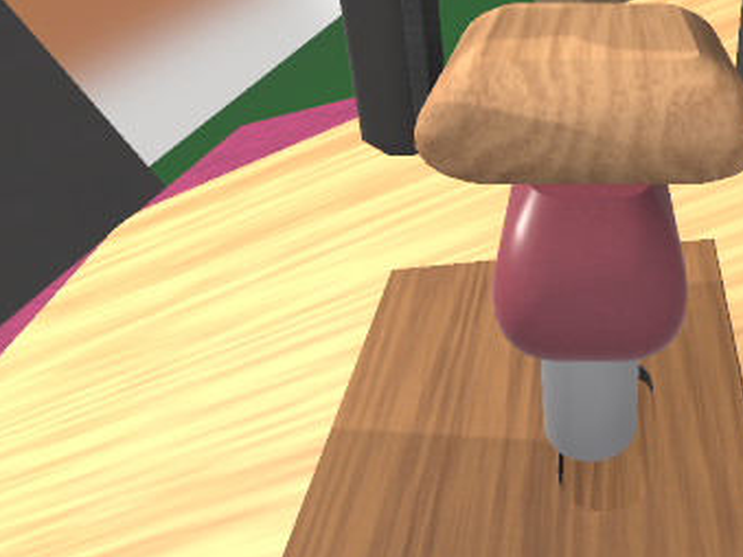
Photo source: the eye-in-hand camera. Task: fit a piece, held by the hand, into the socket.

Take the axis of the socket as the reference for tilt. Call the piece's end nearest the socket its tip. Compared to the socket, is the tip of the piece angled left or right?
Left.

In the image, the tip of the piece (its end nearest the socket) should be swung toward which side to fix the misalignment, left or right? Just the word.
right

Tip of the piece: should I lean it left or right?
Right.

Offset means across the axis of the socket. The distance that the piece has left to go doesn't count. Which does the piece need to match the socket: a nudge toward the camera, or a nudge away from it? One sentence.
It needs a nudge toward the camera.

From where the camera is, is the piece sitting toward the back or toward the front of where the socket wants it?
back

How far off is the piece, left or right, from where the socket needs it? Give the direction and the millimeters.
1.7 mm left

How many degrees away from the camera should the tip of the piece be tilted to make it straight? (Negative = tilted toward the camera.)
4.1°

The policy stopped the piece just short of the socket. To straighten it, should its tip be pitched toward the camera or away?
Its tip should be pitched away from the camera.
